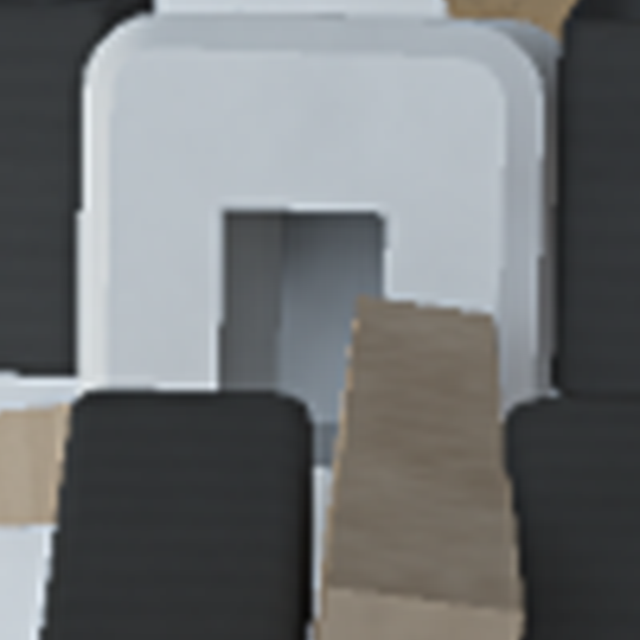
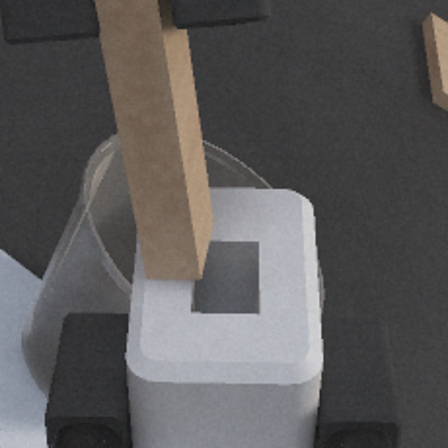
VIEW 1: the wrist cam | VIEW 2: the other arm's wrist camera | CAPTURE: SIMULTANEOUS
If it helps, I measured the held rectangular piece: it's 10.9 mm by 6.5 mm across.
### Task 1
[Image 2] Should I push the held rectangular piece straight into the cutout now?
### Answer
Not yet. Swing the held rectangular piece's tail end 6.8° right and 5.1° to the near side, pivoting on its leading end. Twist it 6.6° counterclockwise, as seen from its tail end. Shift the held rectangular piece 0.54 cm right and 0.35 cm to the near side. Then slide it straight in.
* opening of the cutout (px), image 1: (300, 339)
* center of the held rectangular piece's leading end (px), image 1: (409, 416)
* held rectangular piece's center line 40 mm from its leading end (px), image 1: (404, 628)
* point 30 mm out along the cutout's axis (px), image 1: (188, 406)
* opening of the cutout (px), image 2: (226, 276)
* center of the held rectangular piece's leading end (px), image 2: (181, 250)
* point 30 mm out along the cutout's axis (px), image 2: (229, 61)
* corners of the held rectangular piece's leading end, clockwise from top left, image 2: (162, 223), (213, 222), (200, 279), (146, 279)
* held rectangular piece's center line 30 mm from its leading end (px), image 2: (143, 23)
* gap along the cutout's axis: 0.10 cm
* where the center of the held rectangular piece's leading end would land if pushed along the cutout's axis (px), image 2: (181, 256)
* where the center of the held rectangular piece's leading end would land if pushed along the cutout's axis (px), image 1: (411, 413)
